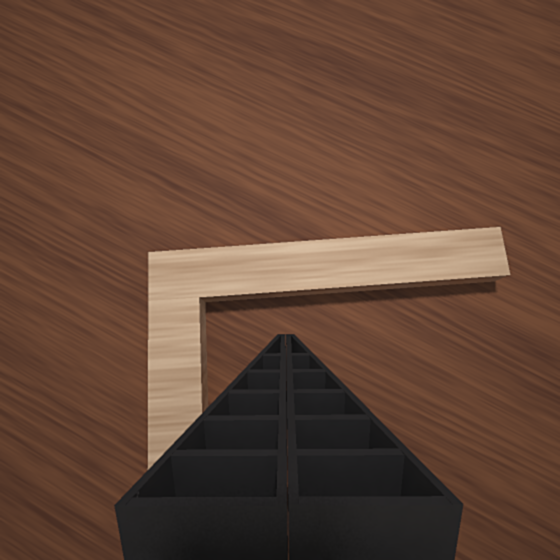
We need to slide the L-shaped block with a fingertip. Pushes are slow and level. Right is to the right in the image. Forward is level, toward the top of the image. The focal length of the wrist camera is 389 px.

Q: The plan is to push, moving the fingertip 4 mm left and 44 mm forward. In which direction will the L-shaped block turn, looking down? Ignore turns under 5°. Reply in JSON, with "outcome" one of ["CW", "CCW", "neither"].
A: {"outcome": "neither"}
